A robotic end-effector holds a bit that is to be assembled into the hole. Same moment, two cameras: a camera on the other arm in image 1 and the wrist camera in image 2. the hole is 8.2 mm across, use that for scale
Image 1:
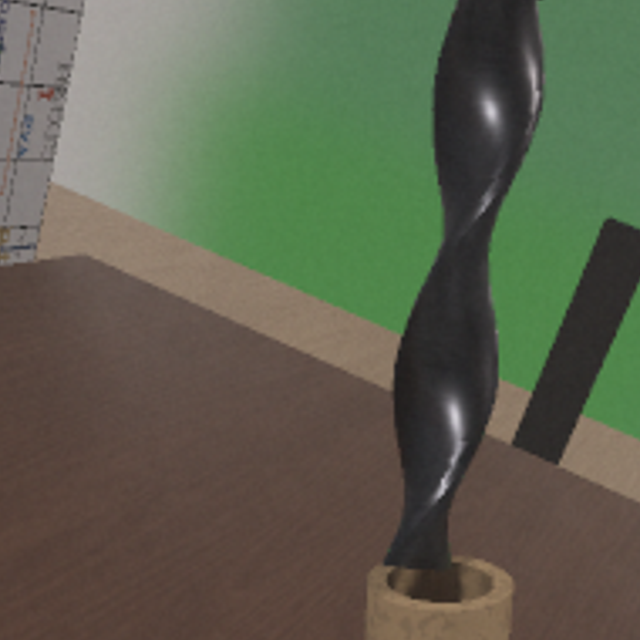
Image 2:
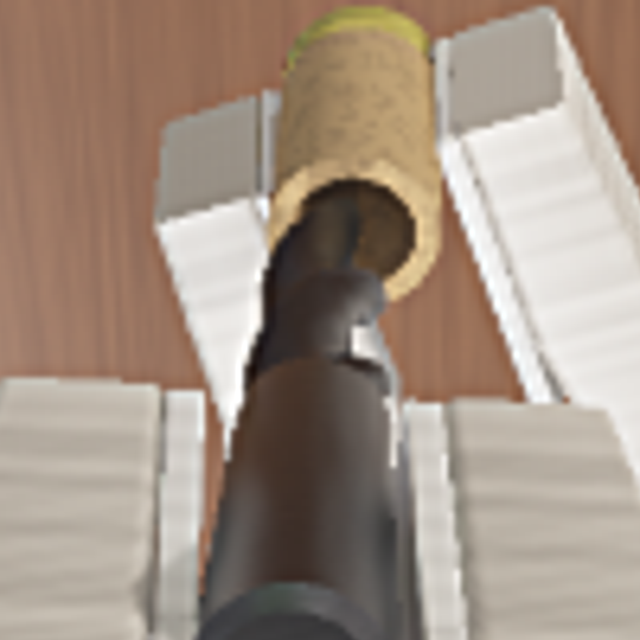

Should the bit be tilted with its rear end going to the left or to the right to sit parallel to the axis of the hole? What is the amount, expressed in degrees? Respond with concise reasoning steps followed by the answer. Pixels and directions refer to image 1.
Leading end at (417, 566)
30 mm back along its center line: (482, 136)
If it were straight, that would be at (437, 121)
The difference has a component of 46.2 px to the right
At about 15.14 px/mm, that's 46.2 / 15.14 = 3.1 mm
Its rear end leans asin(3.1 / 30) = 6° that way, so its leading end points to the left
Answer: 6° left
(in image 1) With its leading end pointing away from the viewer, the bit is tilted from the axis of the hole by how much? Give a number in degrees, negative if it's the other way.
-17
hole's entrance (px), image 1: (440, 581)
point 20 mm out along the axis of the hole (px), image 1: (454, 306)
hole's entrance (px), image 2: (352, 234)
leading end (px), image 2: (327, 253)
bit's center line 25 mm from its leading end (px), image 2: (319, 354)
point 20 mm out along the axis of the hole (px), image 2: (342, 408)
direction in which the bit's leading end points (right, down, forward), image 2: [0.10, -0.32, 0.94]
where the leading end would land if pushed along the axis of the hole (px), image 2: (327, 244)
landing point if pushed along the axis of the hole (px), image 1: (417, 581)
